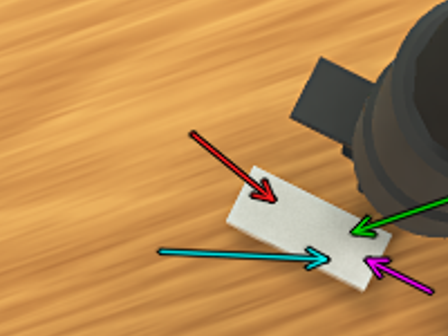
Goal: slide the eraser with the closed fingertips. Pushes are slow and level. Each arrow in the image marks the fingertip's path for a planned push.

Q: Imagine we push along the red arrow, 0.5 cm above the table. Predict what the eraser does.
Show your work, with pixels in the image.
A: The push goes from (192, 134) to (272, 199).
In the image, it goes mostly right.
The center of mass is at (308, 229).
The push's line passes through the center of mass.
Pushing right, through the center of mass, slides it with almost no turn.
Answer: It slides along with almost no turn.
